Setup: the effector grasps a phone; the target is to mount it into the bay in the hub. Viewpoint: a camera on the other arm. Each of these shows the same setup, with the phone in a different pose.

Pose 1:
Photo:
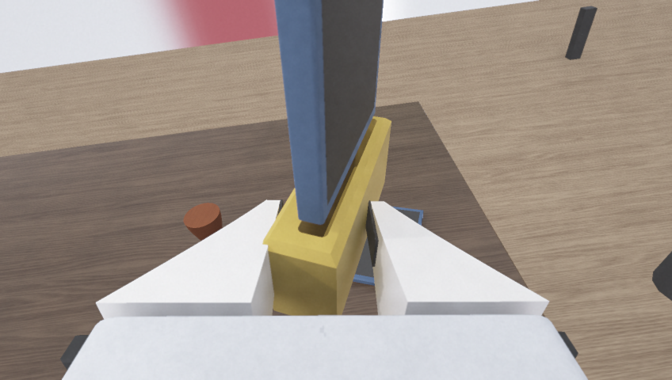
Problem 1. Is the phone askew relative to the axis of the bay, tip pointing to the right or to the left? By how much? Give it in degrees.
0.3° left
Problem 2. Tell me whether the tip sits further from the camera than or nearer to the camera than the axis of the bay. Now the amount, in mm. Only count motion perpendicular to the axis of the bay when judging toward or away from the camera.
0.2 mm further
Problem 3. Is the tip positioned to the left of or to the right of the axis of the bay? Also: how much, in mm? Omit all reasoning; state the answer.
0.3 mm left
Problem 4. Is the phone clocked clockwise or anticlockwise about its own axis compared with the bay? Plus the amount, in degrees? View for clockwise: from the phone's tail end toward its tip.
0.0°
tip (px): [343, 158]
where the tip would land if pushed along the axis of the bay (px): [343, 164]

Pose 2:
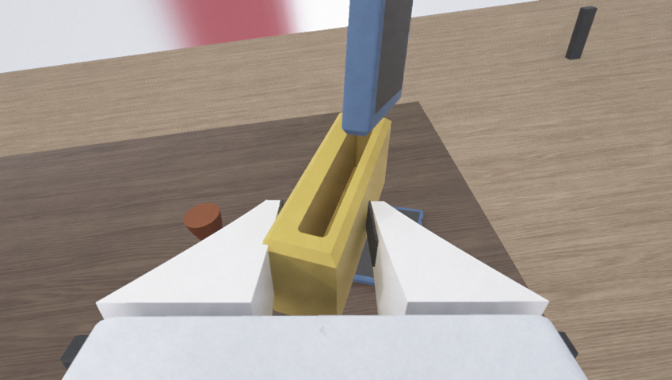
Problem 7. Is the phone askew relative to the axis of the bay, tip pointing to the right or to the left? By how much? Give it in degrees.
2.1° left
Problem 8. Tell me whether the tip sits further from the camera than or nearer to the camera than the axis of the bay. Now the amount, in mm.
8.3 mm further
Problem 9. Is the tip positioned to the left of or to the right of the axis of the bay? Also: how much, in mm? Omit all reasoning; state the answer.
10.0 mm right
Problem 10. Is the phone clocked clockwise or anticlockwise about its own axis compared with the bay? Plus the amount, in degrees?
0.4° anticlockwise
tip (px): [377, 113]
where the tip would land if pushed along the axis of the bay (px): [374, 151]
